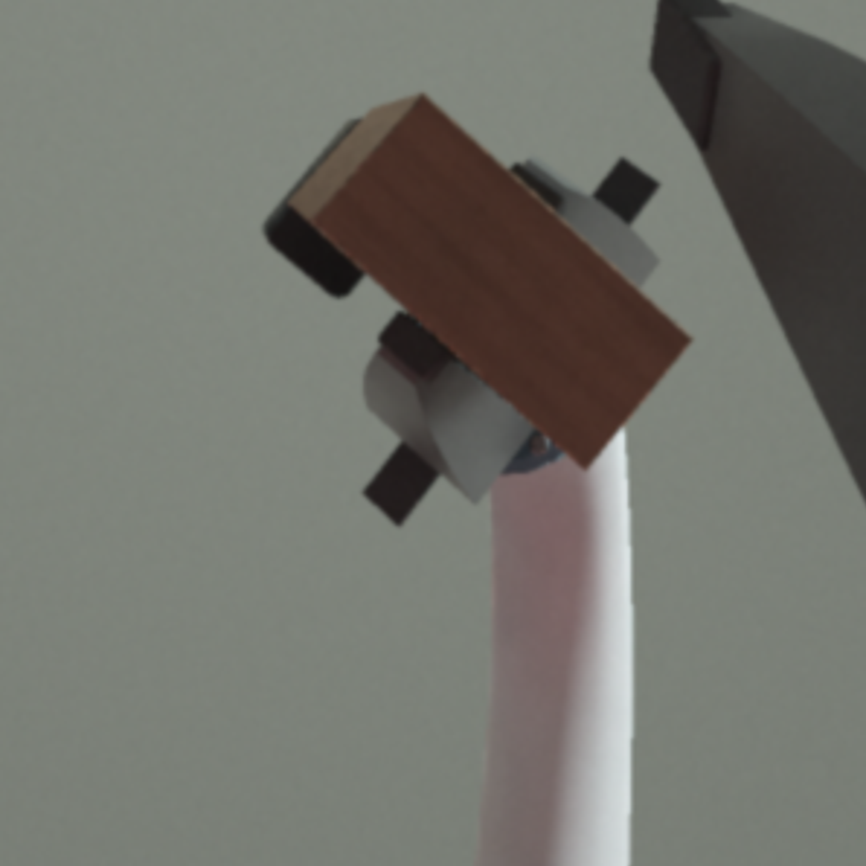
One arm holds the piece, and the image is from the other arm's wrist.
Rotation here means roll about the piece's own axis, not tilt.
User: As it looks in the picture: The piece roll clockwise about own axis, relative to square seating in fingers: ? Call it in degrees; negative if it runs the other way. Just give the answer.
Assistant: 3
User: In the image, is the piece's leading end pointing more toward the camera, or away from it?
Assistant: Toward
